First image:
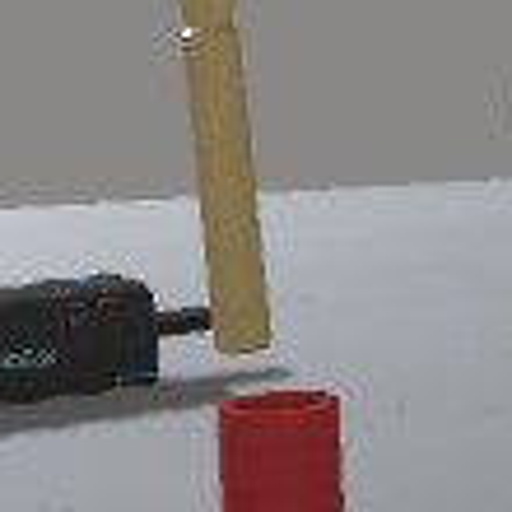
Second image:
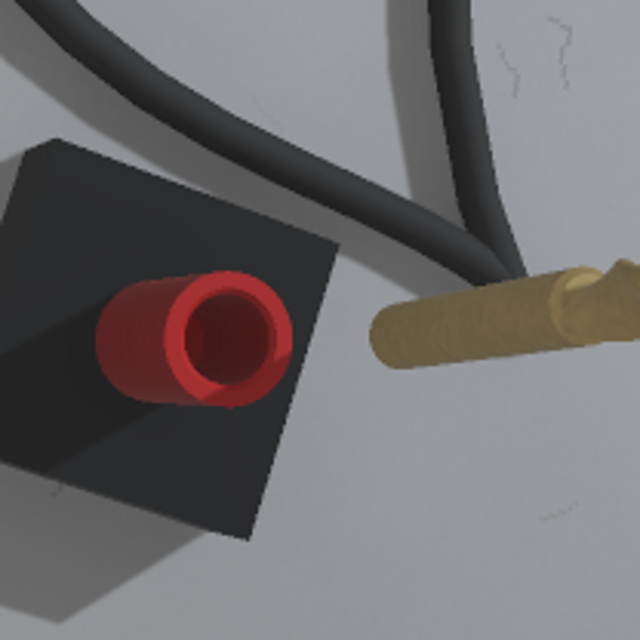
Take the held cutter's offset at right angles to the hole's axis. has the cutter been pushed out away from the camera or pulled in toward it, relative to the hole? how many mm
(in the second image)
pushed out away from the camera, 12 mm

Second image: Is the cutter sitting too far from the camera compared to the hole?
Yes

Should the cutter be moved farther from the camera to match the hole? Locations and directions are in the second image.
No

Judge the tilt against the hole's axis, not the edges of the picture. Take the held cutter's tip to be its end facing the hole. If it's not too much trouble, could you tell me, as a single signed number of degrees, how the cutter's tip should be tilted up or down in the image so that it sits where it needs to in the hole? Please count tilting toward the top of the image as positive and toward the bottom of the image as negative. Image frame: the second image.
+3°
